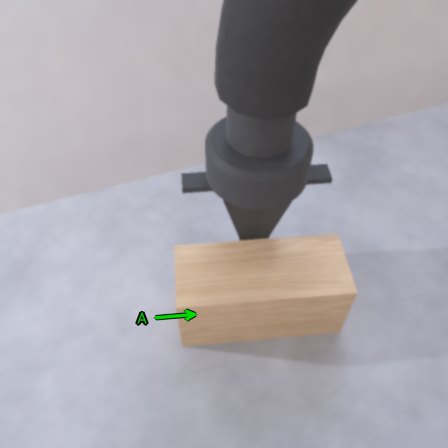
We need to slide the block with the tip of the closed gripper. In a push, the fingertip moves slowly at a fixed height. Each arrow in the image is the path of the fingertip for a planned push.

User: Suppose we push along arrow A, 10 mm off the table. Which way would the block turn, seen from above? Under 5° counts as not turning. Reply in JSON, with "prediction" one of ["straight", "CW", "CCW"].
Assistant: {"prediction": "straight"}
